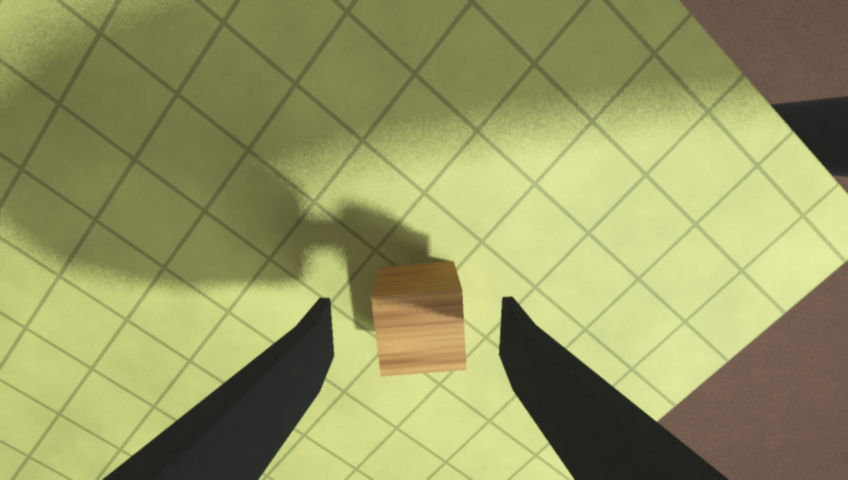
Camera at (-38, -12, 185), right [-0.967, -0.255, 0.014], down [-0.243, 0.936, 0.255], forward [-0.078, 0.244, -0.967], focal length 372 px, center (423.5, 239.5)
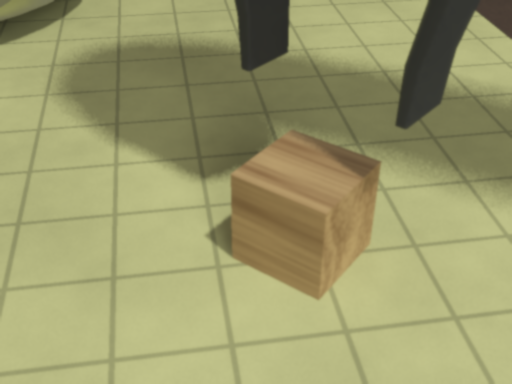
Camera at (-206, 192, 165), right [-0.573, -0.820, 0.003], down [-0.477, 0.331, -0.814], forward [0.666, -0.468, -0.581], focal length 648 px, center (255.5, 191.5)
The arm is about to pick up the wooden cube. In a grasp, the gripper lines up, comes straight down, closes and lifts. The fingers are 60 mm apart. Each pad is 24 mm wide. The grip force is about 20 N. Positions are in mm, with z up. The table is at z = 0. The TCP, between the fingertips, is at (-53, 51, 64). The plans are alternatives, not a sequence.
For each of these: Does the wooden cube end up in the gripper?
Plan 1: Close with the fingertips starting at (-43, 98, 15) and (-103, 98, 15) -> No.
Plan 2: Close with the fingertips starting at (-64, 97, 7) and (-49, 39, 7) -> Yes.
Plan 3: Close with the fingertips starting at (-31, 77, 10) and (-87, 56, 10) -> Yes.
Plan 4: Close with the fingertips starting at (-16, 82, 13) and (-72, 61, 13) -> No.
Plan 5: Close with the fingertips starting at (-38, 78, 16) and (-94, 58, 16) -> Yes.
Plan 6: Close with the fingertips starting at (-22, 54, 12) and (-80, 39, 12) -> Yes.
